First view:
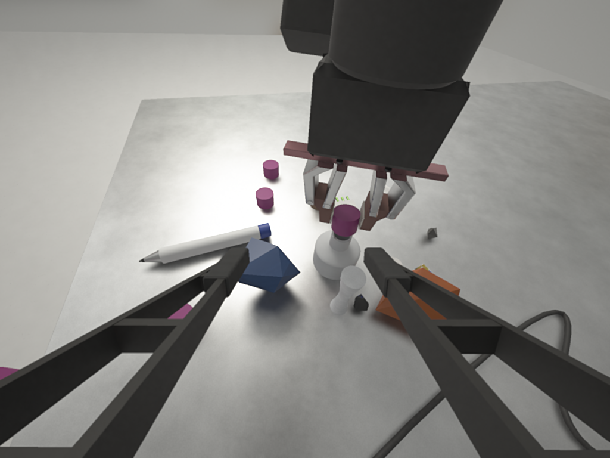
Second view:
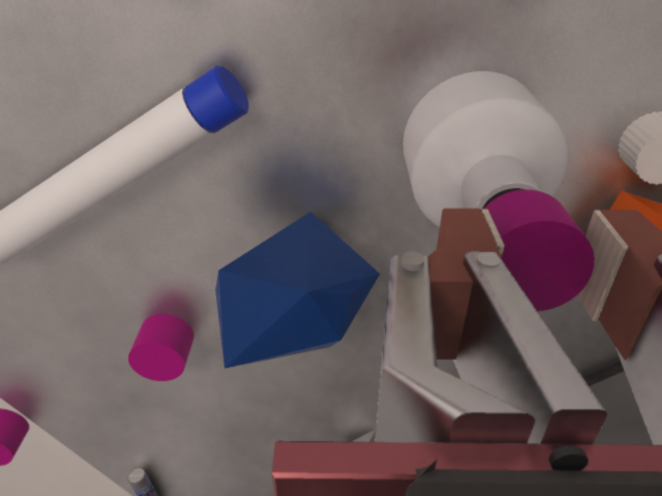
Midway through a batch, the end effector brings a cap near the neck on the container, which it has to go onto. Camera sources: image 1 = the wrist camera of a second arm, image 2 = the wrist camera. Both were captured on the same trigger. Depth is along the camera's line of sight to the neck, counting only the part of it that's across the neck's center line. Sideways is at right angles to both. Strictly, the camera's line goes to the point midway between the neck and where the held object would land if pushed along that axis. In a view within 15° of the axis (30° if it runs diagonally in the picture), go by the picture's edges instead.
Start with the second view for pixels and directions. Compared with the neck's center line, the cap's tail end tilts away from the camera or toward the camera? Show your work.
Leading end at [520, 232]
10 mm back along its center line: [528, 250]
If it were straight, that would be at [531, 254]
The difference has a component of 4.3 px toward the camera
At about 2.98 px/mm, that's 4.3 / 2.98 = 1.4 mm
Its tail end leans asin(1.4 / 10) = 8° that way, so its leading end points away from the camera
Answer: Toward

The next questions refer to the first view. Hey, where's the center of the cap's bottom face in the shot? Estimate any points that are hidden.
[344, 227]

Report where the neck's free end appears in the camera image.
[342, 233]

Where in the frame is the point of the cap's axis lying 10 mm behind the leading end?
[345, 219]

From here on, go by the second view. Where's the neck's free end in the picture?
[510, 214]

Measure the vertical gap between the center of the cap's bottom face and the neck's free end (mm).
9.7

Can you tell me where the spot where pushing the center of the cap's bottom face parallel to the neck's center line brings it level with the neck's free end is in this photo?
[510, 214]

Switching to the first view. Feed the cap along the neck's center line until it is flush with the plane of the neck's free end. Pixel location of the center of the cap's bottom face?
[342, 233]

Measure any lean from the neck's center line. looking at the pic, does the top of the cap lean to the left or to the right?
left

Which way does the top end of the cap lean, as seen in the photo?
Left
